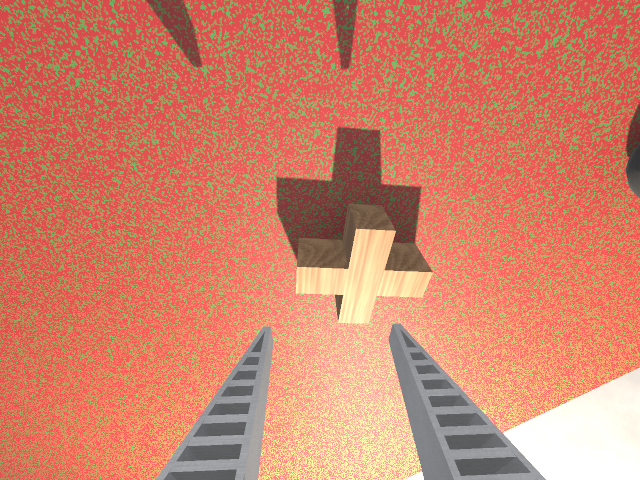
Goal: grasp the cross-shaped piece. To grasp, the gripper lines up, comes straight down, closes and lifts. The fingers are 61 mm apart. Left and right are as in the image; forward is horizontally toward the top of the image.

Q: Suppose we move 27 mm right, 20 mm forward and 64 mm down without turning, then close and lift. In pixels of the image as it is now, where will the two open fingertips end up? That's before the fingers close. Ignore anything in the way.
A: [320, 233] and [408, 232]

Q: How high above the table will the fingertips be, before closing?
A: 16 mm

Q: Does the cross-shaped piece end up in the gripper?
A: Yes.

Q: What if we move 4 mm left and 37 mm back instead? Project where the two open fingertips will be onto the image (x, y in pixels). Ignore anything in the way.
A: [271, 373] and [373, 370]

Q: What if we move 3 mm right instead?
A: [278, 334] and [396, 331]

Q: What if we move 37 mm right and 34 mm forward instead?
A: [348, 284] and [484, 281]

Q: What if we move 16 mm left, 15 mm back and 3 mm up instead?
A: [243, 357] and [357, 354]

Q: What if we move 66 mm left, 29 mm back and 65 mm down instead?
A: [201, 288] and [279, 286]

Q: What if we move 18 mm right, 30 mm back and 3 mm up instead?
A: [308, 371] and [413, 368]

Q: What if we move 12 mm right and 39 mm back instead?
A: [299, 374] and [400, 370]

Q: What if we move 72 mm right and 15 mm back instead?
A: [405, 347] and [513, 344]
